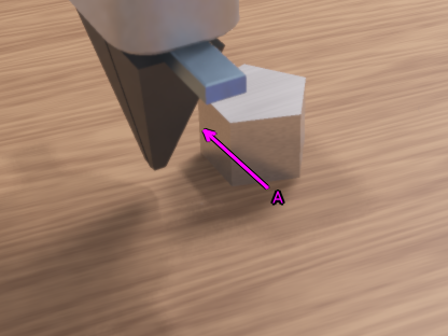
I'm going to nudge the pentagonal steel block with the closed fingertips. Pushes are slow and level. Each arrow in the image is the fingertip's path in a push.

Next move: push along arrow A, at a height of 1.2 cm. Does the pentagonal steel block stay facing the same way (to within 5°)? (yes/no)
no
